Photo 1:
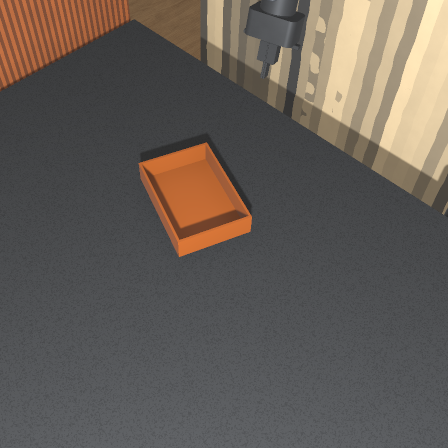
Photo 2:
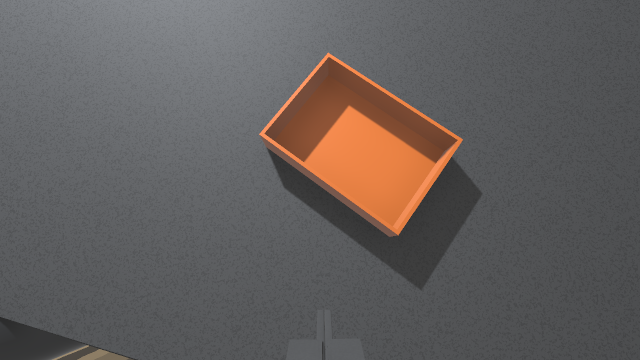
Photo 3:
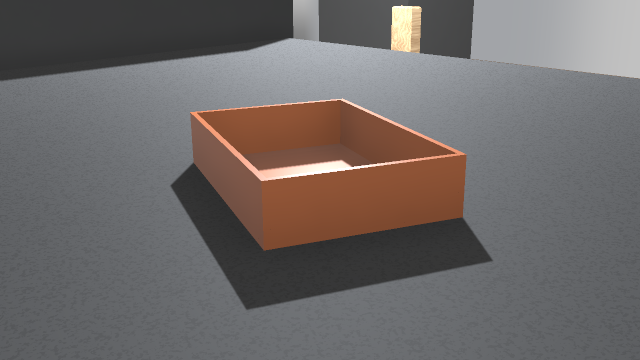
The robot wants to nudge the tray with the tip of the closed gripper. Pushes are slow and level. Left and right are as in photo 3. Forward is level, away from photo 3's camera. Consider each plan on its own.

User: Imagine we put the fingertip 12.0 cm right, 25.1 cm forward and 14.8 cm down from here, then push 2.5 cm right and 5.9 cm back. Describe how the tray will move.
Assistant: It slides, and turns clockwise by about 10° (seen from above).

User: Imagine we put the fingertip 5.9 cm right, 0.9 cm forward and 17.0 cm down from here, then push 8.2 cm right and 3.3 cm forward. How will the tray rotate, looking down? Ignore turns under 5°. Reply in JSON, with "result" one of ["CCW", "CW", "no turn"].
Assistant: {"result": "CCW"}

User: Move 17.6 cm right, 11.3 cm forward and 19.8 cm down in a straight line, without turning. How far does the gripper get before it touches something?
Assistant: About 25.6 cm

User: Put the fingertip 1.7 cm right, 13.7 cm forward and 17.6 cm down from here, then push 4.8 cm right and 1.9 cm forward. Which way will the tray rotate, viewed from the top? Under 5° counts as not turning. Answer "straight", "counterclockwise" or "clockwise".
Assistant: clockwise

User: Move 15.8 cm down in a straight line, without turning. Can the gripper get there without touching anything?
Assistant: Yes.

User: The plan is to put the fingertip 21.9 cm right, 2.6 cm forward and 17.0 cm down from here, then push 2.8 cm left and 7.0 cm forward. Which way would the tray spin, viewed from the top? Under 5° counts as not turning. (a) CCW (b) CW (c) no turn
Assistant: a

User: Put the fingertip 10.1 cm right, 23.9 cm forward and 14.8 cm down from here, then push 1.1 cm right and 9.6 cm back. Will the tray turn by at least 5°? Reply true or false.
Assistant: false

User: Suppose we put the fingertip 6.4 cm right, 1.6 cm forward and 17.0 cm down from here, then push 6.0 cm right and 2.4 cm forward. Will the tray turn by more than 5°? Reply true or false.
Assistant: true

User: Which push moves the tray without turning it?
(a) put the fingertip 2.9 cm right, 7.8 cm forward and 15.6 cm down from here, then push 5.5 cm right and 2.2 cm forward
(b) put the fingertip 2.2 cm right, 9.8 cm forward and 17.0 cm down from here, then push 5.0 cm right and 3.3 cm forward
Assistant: (a)

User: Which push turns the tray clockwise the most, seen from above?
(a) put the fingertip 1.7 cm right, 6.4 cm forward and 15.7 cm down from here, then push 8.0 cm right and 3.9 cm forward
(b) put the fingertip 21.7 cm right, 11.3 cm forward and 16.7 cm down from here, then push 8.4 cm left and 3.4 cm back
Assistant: (b)
